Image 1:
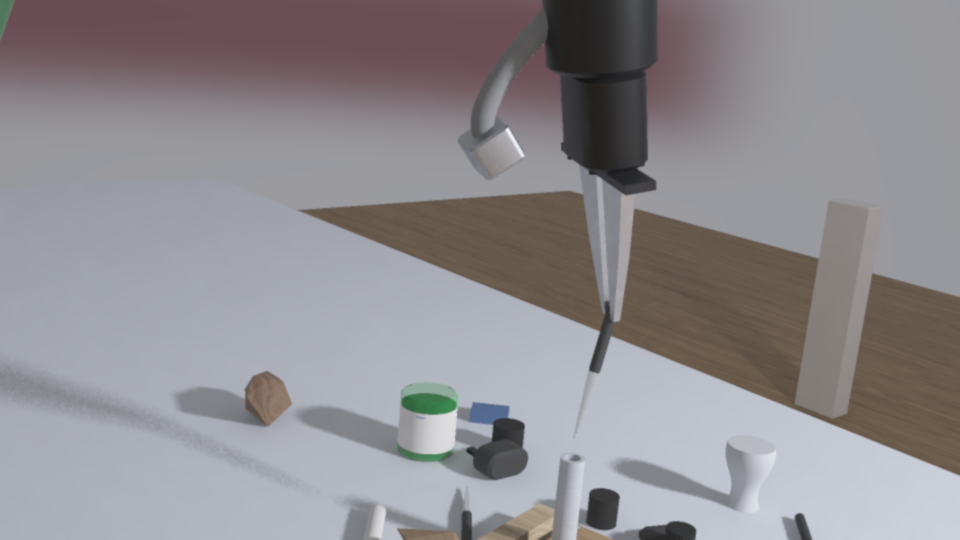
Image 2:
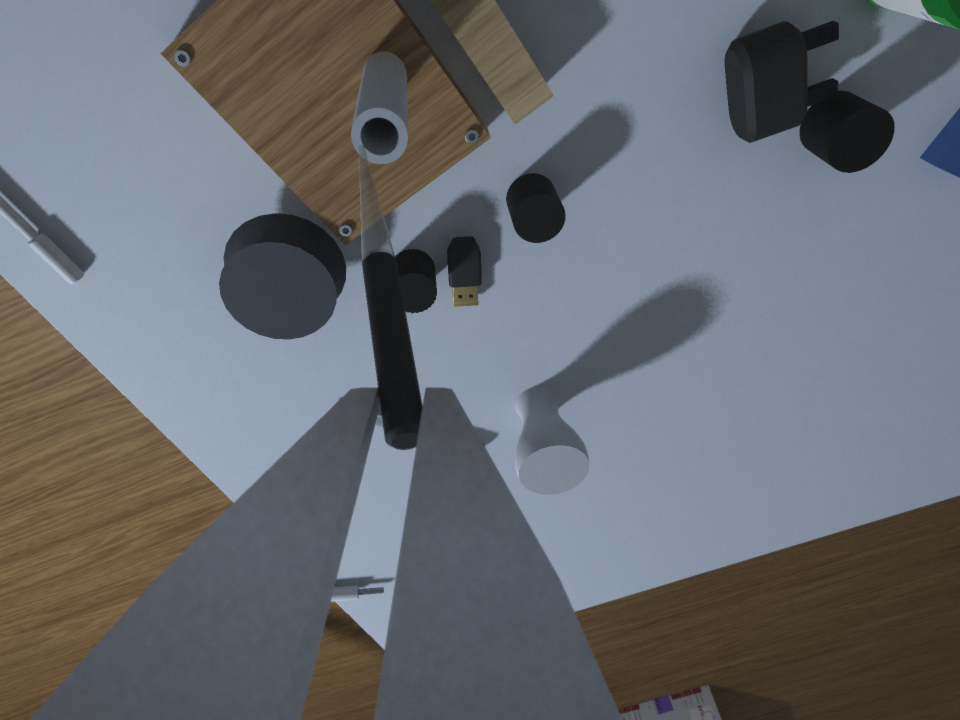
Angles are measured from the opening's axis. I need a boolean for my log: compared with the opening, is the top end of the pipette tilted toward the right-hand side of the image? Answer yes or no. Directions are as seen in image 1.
yes
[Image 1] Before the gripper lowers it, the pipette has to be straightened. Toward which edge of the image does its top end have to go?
Left
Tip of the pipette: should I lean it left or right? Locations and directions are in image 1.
Right.
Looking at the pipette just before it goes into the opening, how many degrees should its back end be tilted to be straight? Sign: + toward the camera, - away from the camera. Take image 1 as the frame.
+12°
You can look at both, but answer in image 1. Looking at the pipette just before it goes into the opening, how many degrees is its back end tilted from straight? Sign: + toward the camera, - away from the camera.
-12°
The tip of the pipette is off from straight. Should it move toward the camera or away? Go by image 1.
away
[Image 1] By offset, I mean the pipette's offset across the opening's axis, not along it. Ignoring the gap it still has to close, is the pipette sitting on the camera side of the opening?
Yes
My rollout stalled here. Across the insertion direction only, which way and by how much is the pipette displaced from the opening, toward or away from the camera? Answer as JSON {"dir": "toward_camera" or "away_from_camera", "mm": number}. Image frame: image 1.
{"dir": "toward_camera", "mm": 5}
